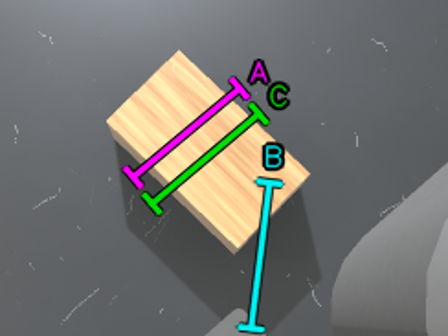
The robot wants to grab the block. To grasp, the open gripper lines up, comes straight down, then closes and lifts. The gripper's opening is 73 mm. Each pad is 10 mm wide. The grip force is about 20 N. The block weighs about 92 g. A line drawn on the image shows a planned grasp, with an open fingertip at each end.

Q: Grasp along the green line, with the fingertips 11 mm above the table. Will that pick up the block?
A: Yes
